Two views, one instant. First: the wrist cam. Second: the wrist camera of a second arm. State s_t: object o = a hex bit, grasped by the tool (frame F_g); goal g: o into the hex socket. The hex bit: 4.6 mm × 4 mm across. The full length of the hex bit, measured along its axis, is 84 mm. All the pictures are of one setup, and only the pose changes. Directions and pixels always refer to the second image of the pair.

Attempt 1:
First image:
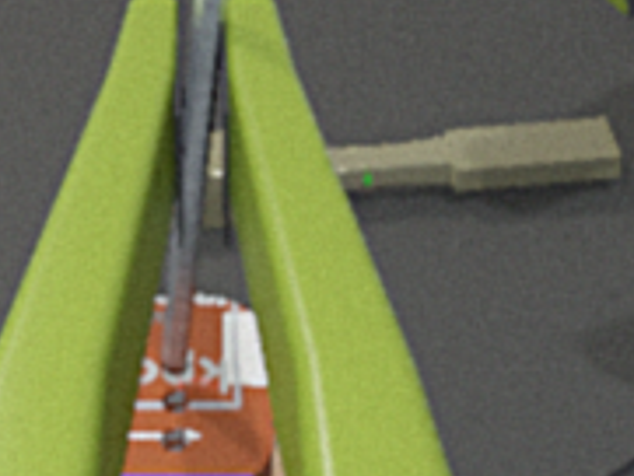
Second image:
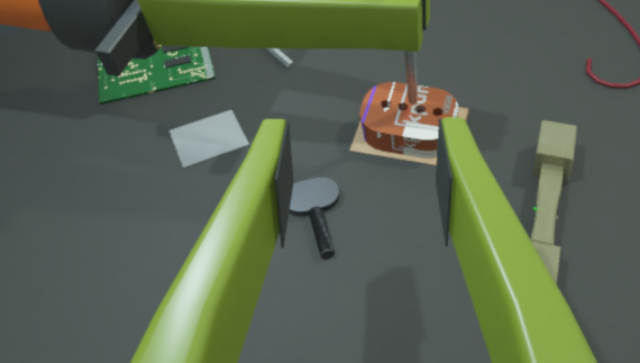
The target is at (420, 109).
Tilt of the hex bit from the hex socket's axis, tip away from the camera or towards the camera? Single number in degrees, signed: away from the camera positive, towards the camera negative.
4
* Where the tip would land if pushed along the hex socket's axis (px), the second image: (413, 107)

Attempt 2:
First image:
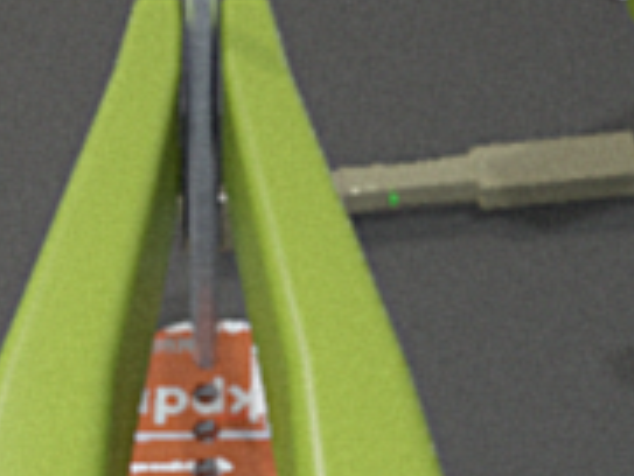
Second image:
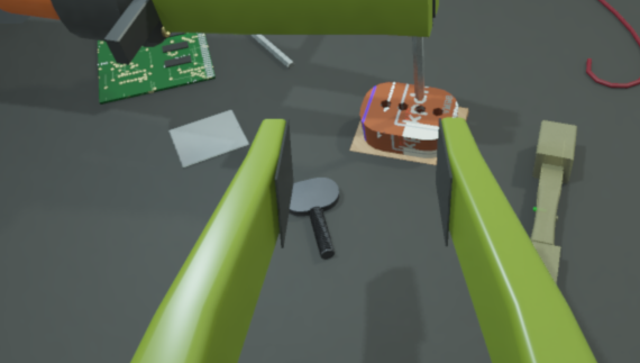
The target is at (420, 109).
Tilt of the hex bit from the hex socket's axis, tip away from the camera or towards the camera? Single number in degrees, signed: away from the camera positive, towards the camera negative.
0
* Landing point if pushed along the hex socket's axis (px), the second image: (420, 109)

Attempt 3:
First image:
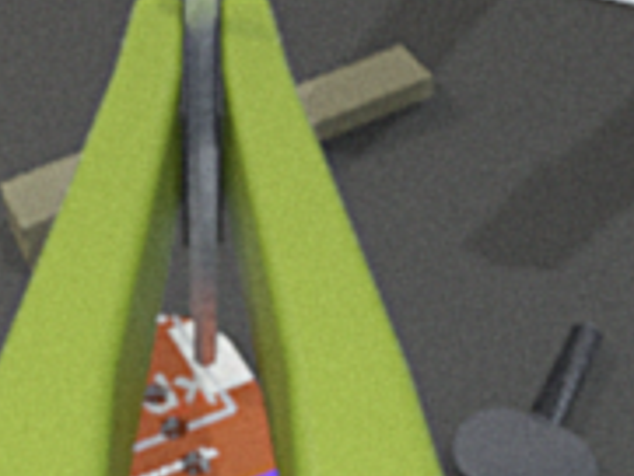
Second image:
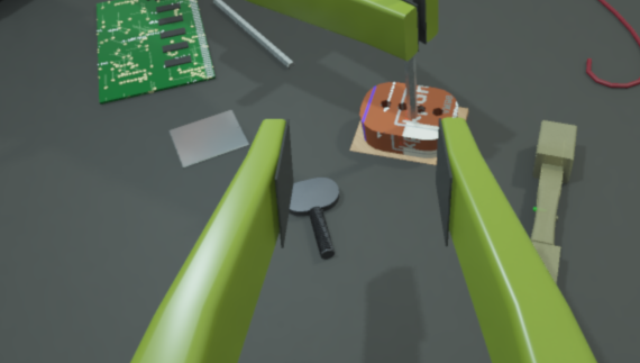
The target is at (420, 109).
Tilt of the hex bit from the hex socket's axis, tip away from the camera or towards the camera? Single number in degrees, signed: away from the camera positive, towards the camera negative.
0
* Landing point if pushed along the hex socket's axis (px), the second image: (412, 123)

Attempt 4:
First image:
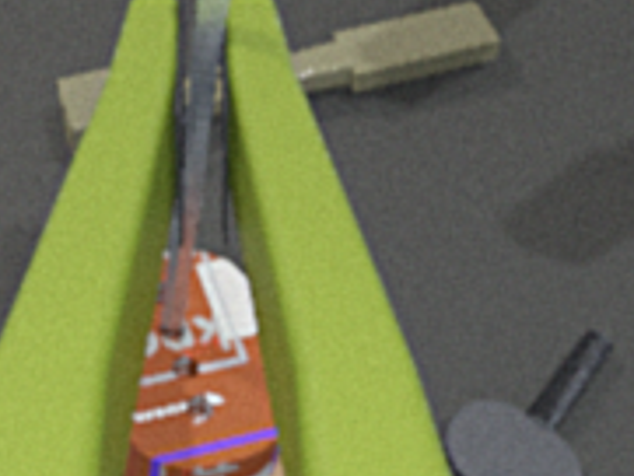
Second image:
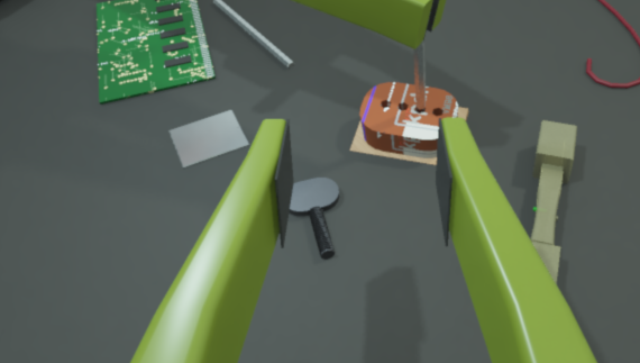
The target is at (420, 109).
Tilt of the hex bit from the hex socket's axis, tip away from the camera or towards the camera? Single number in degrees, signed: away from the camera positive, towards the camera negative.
0
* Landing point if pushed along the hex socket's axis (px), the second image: (421, 109)
